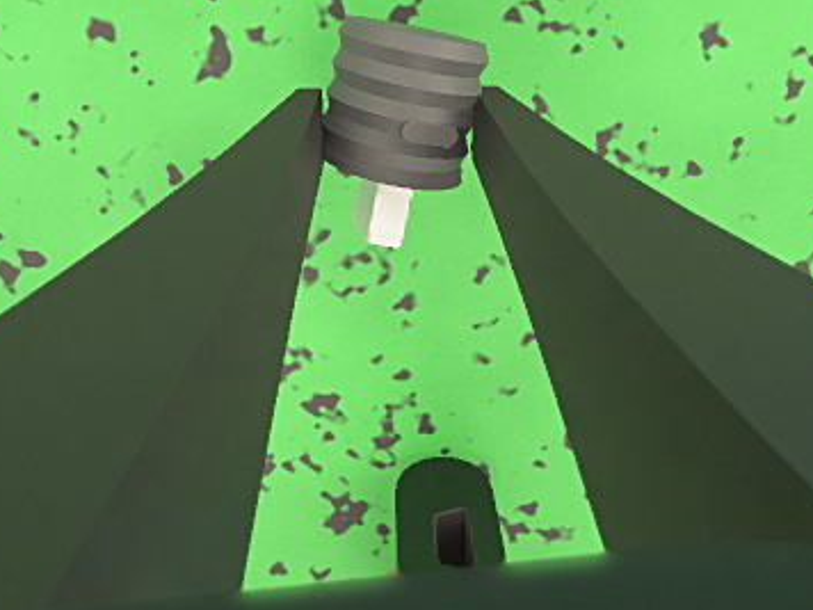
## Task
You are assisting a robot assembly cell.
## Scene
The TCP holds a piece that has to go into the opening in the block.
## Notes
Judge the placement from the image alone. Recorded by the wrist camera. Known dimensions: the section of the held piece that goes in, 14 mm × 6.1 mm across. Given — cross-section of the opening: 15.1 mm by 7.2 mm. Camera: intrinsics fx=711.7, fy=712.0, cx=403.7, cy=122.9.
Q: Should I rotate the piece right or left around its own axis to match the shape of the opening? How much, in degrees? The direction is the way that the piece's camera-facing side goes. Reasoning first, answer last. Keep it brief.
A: Across its tip, its midline runs from (359, 231) to (389, 233)
Matched to the opening, that would run from (358, 229) to (389, 235)
So it's rolled about 17° right
Answer: Left, 17°

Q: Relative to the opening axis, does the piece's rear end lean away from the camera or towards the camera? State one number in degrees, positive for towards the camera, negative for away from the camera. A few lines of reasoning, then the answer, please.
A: If it were straight, the piece would be seen about 66° from end-on
It's seen about 70° from end-on
Its rear end leans 70 - 66 = 4° away from the camera, so its tip points towards the camera
Answer: -4

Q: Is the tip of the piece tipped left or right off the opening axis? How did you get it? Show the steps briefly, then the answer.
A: Tip at (374, 232)
30 mm back along its center line: (407, 72)
If it were straight, that would be at (370, 71)
The difference has a component of 36.1 px right
At about 5.79 px/mm, that's 36.1 / 5.79 = 6.2 mm
Its rear end leans asin(6.2 / 30) = 12° that way, so its tip points left
Answer: Left

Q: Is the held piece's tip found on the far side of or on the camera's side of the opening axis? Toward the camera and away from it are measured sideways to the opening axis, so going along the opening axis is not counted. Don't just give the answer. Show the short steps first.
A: Tip at (374, 232), opening at (453, 537)
Gap along the axis ≈ 69.9 mm
Pushed straight in, it lands at (381, 540)
Its miss has a component of 3.8 px towards the camera
Scale that way ≈ 3.98 px/mm
Offset = 3.8 / 3.98 = 1.0 mm
Answer: Camera's side
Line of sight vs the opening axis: 44°
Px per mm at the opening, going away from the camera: 4.0
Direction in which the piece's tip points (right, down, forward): [-0.20, 0.96, 0.18]
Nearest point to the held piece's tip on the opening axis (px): (457, 230)
